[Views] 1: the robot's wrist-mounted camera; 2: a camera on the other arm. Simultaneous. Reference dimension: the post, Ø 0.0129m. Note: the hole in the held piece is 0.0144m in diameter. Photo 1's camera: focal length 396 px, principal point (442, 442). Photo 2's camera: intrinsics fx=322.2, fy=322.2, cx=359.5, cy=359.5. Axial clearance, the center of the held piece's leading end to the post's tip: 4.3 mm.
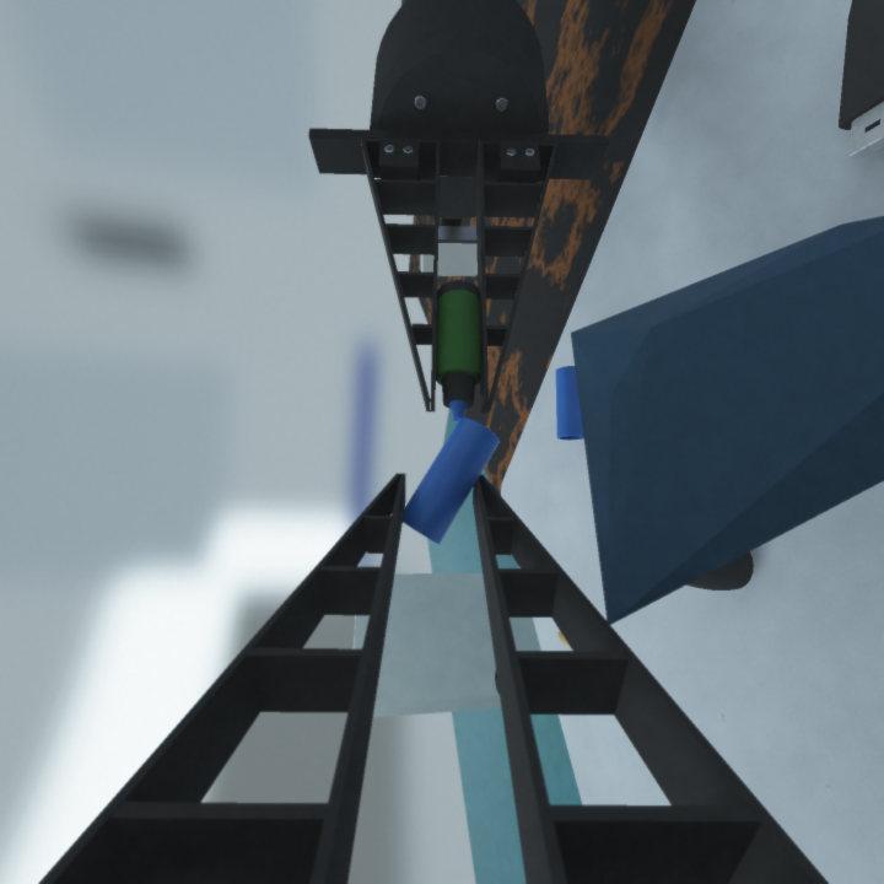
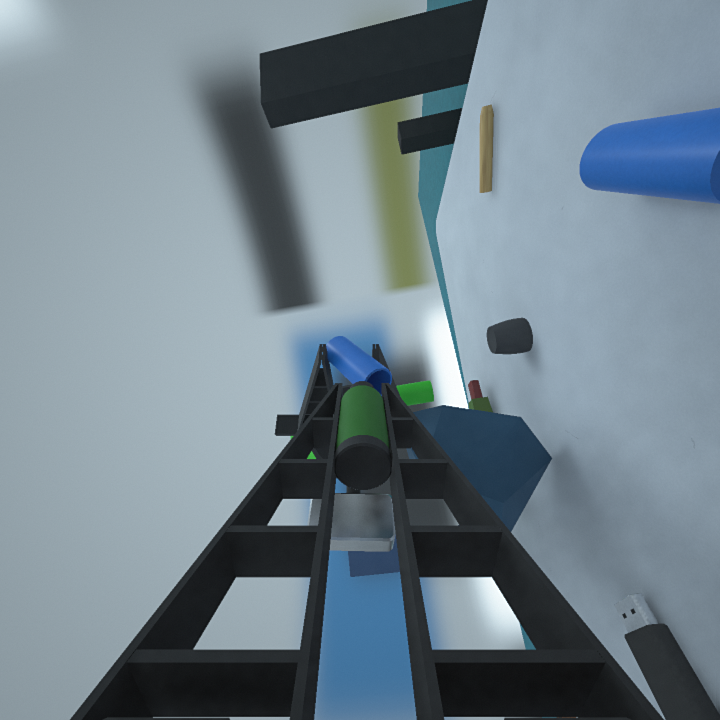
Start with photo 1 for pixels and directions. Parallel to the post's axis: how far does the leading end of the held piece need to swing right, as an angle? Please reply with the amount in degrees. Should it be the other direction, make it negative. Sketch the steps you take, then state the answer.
Leading end at (479, 430)
30 mm back along its center line: (436, 501)
If it were straight, that would be at (481, 513)
The difference has a component of 44.8 px left
At about 2.91 px/mm, that's 44.8 / 2.91 = 15.4 mm
Its rear end leans asin(15.4 / 30) = 31° that way, so its leading end points right
Answer: -31

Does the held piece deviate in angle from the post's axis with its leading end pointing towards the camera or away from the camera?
Towards

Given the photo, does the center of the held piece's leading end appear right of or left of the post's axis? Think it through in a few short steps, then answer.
Leading end at (479, 430), post at (458, 419)
Gap along the axis ≈ 4.3 mm
Pushed straight on, it lands at (479, 419)
Its miss has a component of 21.0 px right
Scale that way ≈ 2.73 px/mm
Offset = 21.0 / 2.73 = 7.7 mm
Answer: Right
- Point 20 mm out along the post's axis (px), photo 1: (458, 472)
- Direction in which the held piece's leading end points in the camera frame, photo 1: [0.52, -0.84, 0.18]
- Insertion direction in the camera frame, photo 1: [0.01, -0.95, 0.31]
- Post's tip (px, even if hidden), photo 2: (362, 386)
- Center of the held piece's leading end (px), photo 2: (378, 383)
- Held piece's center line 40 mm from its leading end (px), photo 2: (339, 350)
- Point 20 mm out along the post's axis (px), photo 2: (361, 368)
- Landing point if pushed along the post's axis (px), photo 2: (378, 387)

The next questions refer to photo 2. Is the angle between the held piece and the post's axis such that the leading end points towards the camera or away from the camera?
Away

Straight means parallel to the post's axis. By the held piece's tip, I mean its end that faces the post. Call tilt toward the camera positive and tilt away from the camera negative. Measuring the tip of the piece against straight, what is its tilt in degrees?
-9°
